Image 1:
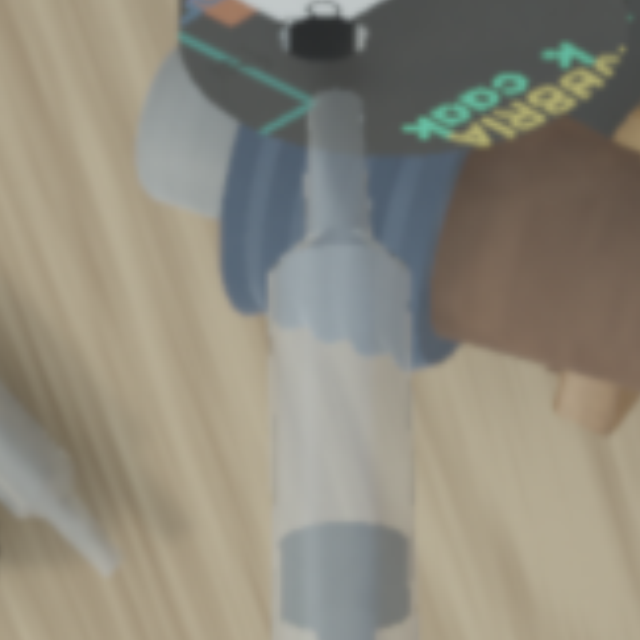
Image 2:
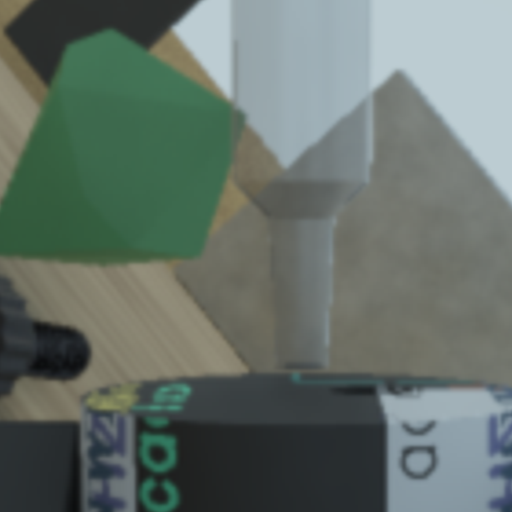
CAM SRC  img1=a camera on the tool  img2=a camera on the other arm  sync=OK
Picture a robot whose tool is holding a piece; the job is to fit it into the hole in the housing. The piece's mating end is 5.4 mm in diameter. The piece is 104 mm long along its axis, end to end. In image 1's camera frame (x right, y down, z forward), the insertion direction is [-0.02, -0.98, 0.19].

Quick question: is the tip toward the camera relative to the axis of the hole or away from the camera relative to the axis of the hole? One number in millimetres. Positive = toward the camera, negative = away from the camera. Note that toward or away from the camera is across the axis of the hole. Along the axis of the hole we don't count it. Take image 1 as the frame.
-7.3
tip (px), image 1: (335, 103)
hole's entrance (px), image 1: (322, 38)
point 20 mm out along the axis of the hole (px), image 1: (327, 272)
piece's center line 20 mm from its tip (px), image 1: (339, 330)
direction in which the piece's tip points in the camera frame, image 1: [-0.02, -0.98, 0.19]
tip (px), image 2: (301, 366)
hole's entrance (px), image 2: (372, 390)
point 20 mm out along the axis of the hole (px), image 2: (373, 142)
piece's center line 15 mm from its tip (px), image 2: (301, 186)
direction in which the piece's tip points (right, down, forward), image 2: [0.00, 0.99, 0.14]
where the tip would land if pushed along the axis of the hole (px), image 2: (301, 384)
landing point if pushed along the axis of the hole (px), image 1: (335, 86)
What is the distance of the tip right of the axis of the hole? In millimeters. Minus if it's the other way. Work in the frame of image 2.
-5.9
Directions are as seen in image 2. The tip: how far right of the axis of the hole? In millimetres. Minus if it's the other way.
-5.9
